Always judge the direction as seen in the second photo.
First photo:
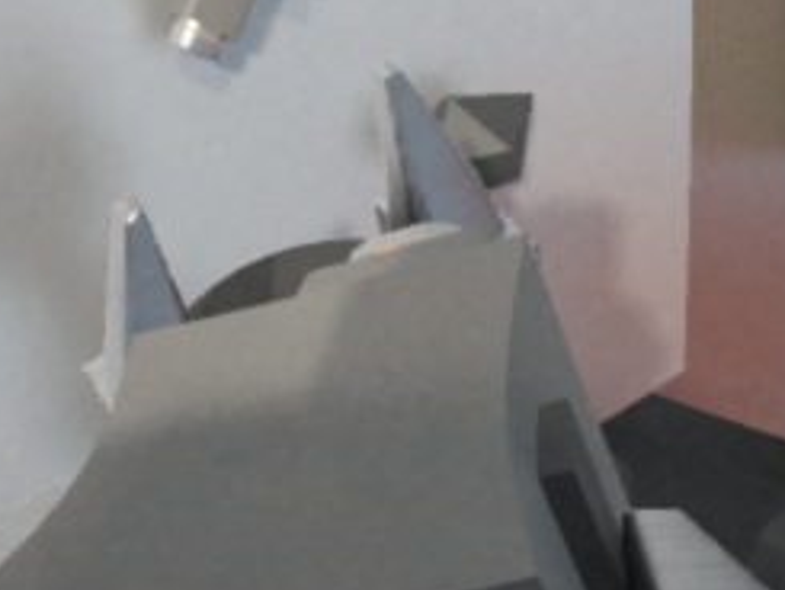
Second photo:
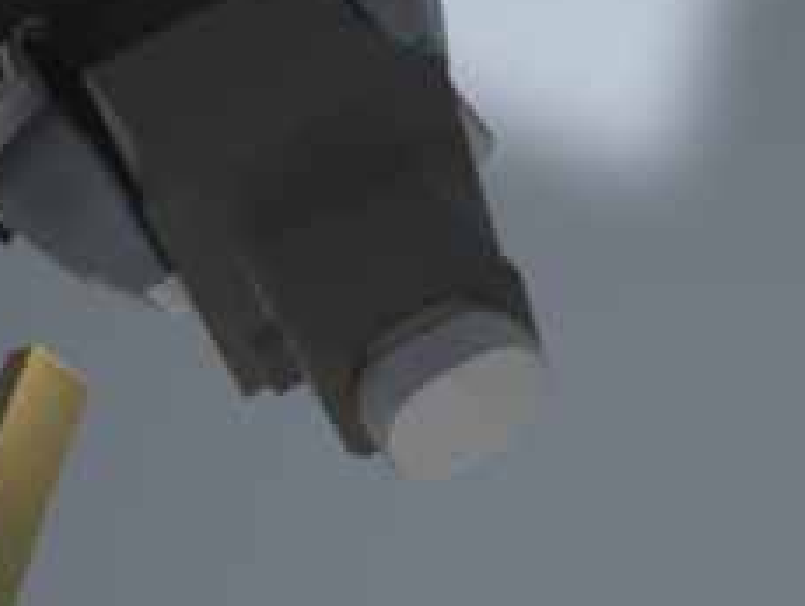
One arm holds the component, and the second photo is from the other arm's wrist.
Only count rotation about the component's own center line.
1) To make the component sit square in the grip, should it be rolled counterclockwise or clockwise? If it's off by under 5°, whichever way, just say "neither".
Counterclockwise

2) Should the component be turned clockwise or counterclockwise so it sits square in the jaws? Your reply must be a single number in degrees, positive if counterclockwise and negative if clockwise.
18.6
